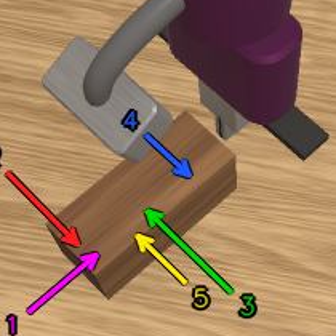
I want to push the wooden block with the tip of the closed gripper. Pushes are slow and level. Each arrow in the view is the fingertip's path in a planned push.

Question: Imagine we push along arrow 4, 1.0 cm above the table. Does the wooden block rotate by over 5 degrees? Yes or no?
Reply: Yes
